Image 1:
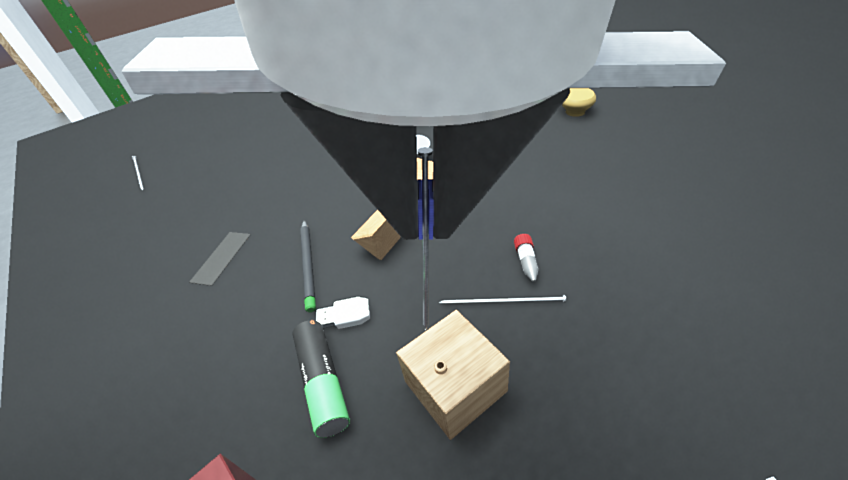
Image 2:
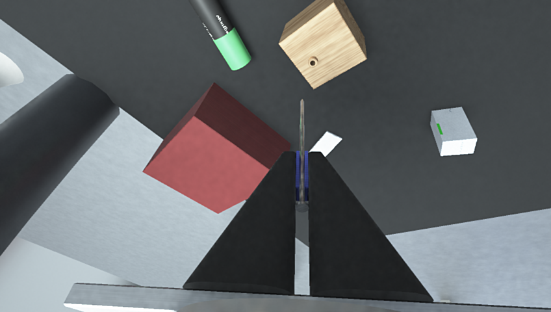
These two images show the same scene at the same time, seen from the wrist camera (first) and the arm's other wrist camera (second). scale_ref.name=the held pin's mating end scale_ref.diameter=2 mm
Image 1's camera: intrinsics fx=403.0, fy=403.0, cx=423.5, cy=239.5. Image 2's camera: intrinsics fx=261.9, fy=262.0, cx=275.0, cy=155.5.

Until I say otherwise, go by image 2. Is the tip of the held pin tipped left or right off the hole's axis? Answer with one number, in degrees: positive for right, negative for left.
-5

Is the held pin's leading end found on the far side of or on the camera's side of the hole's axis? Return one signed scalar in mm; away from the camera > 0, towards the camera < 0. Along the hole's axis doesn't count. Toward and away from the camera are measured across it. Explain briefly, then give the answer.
Image 2: tip at [302, 99], hole at [312, 63]
Image 1: tip at [426, 329], hole at [440, 365]
Let g be the gap along the axis, d the offset away from image 2's camera, and s the offset to the right in image 2
s ≈ -2.6 mm
In image 2 it looks 19.6 mm out along the axis: 0.47 g + 0.88 d + 0.01 s = 19.6
In image 1 it looks 14.9 mm out along the axis: 0.48 g - 0.85 d - 0.21 s = 14.9
Solving: g = 35.7 mm, d = 3.3 mm
So: 3.3

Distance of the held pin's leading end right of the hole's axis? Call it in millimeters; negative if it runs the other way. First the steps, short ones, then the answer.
Tip at [302, 99], hole at [312, 63]
Gap along the axis ≈ 35.8 mm
Pushed straight in, it lands at [307, 67]
Its miss has a component of 4.1 px left
Scale that way ≈ 1.54 px/mm
Offset = 4.1 / 1.54 = 2.7 mm
So: -2.7

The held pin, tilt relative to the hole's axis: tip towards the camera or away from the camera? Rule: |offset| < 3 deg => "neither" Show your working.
If it were straight, the held pin would be seen about 36° from end-on
It's seen about 27° from end-on
Its back end leans 36 - 27 = 9° towards the camera, so its tip points away from the camera
So: away
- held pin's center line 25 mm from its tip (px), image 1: [425, 284]
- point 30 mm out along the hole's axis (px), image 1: [434, 330]
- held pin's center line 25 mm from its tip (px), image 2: [302, 122]
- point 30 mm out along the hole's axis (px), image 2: [308, 89]
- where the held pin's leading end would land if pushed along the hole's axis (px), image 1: [434, 371]

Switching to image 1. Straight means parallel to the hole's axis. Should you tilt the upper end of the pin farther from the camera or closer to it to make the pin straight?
closer

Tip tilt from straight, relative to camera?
8° toward the camera.
